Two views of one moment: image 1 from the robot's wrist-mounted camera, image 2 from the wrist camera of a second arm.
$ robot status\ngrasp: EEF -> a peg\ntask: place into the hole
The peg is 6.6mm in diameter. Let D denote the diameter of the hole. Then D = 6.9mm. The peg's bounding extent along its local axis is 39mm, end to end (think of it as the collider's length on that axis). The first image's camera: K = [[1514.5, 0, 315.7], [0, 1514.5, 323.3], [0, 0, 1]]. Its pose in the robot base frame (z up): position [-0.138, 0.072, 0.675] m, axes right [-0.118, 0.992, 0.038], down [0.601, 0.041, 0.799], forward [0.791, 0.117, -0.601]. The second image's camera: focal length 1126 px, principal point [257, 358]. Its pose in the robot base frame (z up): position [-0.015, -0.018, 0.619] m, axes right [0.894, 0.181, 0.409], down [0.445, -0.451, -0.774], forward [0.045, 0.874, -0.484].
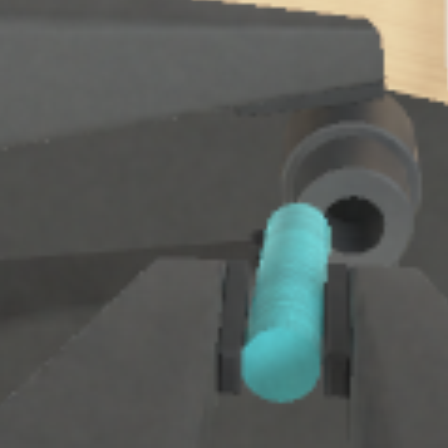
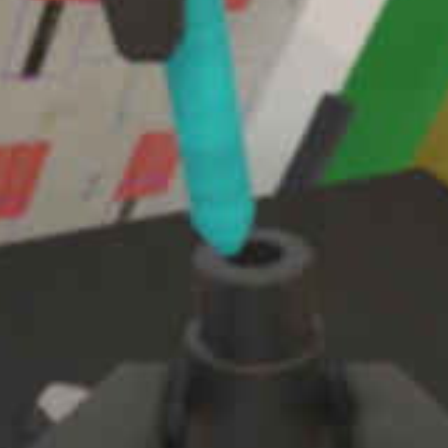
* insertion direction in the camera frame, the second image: [0.02, 0.85, 0.53]
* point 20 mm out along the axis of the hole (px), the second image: [248, 74]
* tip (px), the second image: [229, 249]
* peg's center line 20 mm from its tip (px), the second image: [197, 62]
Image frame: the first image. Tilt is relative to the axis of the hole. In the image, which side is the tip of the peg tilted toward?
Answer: Right
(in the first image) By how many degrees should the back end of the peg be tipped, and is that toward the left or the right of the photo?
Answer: 2°, toward the right.
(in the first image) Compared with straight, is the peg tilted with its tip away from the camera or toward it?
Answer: It's tilted with its tip away from the camera.
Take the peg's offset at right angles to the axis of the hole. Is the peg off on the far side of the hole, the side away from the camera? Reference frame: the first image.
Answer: No
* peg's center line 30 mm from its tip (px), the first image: [285, 325]
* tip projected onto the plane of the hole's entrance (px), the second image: [230, 277]
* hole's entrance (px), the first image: [353, 225]
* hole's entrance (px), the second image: [253, 253]
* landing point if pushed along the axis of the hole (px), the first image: [299, 209]
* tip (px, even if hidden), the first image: [299, 222]
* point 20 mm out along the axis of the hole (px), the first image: [357, 309]
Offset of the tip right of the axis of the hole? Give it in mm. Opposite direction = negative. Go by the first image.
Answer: -6
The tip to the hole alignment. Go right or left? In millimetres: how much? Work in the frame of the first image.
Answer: right, 6 mm
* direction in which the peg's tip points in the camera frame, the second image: [0.13, 0.83, 0.54]
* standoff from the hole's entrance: 3 mm
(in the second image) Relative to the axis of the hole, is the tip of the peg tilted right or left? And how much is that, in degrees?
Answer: right, 6 degrees
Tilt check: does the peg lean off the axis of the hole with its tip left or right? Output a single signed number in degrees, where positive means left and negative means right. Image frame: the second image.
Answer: -6
